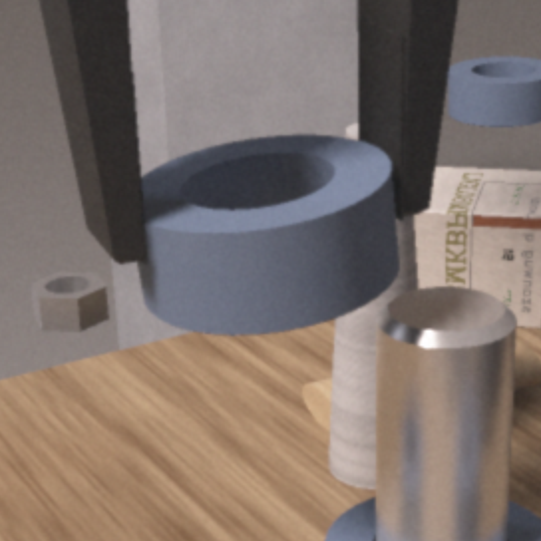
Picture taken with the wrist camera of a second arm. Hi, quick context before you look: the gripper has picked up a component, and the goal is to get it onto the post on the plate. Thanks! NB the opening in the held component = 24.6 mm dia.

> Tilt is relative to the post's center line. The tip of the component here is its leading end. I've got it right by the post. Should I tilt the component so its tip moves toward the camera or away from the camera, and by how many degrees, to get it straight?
Tip toward the camera, 2.2°
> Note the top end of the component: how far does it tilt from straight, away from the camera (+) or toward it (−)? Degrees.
-2.2°
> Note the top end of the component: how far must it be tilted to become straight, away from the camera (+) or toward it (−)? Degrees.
2.2°
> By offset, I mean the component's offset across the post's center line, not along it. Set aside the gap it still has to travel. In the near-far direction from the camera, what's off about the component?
It's too near the camera.
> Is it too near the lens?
Yes
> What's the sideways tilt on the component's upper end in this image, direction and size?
Left, 5.2°
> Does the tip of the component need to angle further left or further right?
Further left
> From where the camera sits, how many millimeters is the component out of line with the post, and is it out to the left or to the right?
28.7 mm, to the left
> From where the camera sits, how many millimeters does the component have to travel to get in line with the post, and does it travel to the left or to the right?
28.7 mm, to the right
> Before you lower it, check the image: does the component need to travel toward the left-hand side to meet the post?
No
